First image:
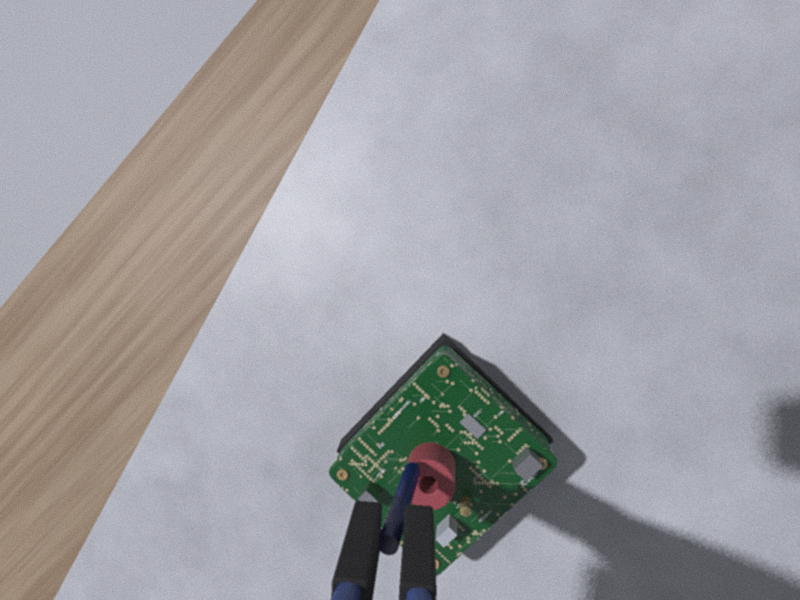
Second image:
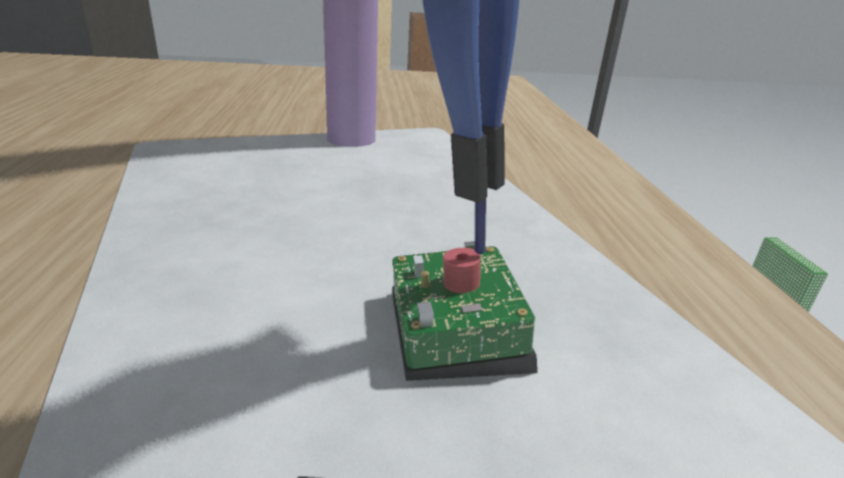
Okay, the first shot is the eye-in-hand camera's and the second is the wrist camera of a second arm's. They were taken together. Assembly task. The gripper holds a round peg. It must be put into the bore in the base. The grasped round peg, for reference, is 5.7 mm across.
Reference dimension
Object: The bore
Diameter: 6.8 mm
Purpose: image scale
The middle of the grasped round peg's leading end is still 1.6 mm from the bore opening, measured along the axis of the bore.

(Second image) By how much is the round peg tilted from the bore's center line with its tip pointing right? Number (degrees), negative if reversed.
0

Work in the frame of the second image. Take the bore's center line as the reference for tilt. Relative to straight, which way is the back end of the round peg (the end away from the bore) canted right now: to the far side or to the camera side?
Far side

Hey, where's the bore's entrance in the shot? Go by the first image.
(428, 485)

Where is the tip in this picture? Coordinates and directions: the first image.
(413, 466)

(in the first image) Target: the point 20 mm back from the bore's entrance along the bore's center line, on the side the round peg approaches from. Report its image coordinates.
(423, 518)

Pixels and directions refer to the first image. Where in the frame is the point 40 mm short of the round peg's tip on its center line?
(388, 543)

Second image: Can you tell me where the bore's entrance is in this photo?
(461, 256)

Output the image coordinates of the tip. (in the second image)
(479, 253)

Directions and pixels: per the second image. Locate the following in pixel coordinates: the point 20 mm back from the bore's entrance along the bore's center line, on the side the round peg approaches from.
(461, 220)

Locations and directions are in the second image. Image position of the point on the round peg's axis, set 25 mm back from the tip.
(480, 206)

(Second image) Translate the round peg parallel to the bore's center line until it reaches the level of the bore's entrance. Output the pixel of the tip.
(479, 256)

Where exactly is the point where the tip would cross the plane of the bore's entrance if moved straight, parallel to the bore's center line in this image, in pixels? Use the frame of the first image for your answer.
(414, 464)

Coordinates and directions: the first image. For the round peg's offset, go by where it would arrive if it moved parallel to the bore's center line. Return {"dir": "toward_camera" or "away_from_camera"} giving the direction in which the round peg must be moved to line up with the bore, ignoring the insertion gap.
{"dir": "away_from_camera"}
